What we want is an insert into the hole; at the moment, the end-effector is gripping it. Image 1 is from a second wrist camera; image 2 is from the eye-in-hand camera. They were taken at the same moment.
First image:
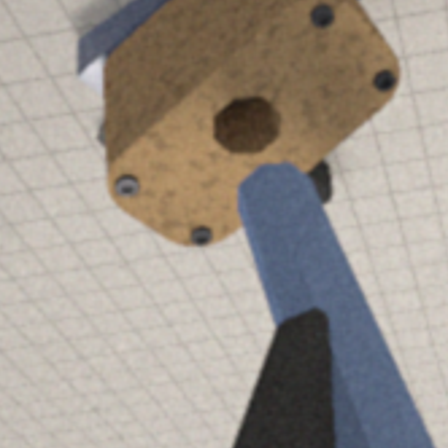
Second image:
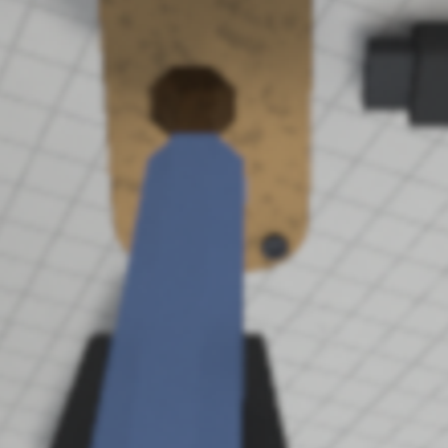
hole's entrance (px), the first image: (247, 126)
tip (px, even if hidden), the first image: (273, 191)
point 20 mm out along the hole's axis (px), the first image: (265, 183)
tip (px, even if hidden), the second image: (196, 175)
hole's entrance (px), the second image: (192, 104)
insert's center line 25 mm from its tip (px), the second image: (186, 280)
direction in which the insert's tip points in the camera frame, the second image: [-0.02, -0.39, 0.92]
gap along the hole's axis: 21.2 mm
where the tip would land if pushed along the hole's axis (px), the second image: (204, 104)
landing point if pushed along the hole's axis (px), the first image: (253, 131)
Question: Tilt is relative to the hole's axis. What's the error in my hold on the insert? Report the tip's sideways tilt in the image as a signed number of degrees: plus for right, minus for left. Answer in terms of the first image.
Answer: -2°
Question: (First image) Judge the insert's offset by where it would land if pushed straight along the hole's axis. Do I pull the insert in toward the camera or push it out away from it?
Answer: Pull it in toward the camera, 1.5 mm.
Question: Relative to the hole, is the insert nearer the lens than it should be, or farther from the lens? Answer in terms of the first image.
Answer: Farther
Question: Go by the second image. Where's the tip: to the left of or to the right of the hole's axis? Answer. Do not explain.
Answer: right
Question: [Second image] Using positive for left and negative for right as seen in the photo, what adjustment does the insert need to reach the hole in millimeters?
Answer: +1.7 mm
